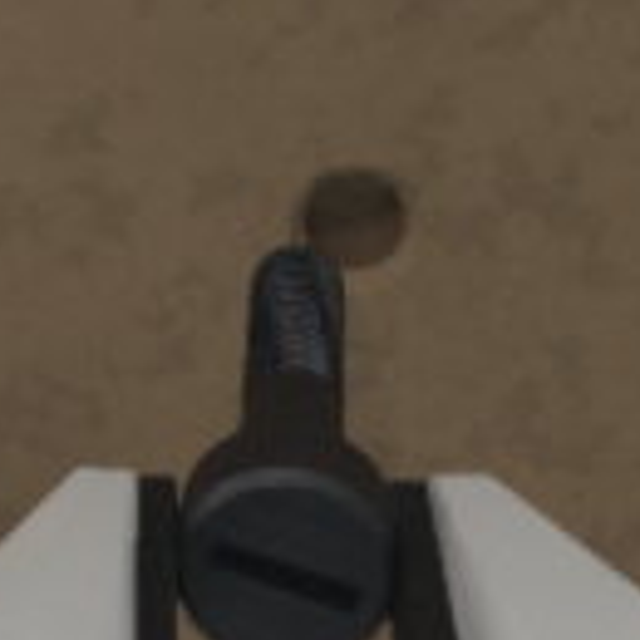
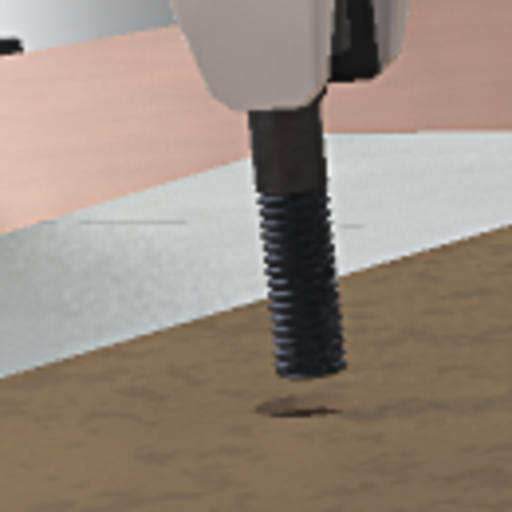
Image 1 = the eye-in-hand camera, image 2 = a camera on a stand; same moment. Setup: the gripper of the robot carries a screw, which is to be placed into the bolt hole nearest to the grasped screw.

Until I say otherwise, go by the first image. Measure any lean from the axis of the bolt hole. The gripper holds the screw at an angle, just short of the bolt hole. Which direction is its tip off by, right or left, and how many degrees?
Right, 4.1 degrees

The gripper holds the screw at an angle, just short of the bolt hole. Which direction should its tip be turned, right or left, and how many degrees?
Left, 4.1 degrees

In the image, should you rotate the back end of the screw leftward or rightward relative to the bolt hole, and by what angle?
Rightward, 4.1°

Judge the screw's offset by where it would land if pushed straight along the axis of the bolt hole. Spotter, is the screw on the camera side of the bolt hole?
No

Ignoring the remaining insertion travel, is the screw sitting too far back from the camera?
Yes.

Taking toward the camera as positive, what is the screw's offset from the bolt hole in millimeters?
-1.2 mm

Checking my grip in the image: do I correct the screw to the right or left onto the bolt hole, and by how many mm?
Right, 3.4 mm
